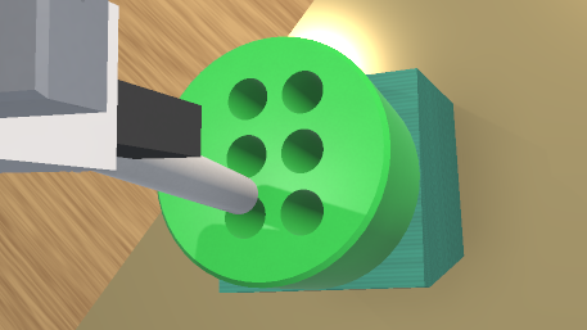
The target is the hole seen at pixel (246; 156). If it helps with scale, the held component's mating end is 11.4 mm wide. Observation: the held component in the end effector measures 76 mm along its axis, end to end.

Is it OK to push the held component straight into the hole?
Not yet. Swing the held component's tail end 6 deg away from the camera, pivoting on its leading end. Shift the held component 11.5 mm up in the image and 7.6 mm away from the camera. Then slide it straight in.
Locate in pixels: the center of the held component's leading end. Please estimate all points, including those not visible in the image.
(241, 195)
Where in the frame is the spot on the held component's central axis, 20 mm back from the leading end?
(208, 183)
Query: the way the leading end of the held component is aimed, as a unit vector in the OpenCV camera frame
[0.17, 0.16, 0.97]
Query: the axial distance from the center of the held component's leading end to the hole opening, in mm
6.5
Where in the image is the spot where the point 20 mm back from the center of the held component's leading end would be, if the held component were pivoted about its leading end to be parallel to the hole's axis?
(201, 182)
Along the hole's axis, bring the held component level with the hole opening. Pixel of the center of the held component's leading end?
(252, 199)
